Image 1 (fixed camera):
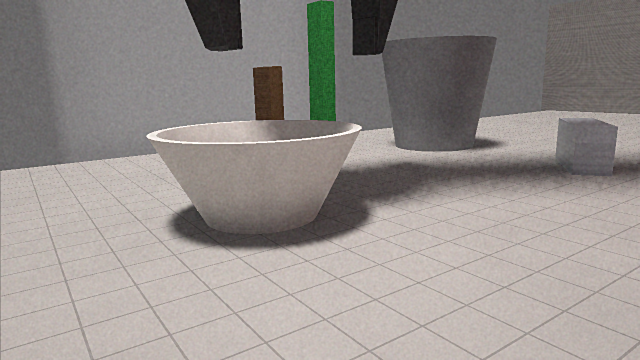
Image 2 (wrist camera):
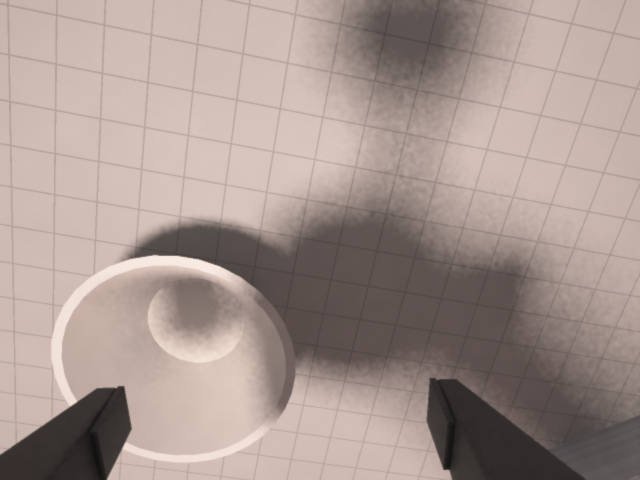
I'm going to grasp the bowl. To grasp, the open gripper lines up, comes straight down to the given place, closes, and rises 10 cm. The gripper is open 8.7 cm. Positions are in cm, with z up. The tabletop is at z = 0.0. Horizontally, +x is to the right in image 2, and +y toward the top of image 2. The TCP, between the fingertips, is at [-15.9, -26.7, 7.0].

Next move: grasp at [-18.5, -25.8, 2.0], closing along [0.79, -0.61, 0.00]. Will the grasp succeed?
Yes.
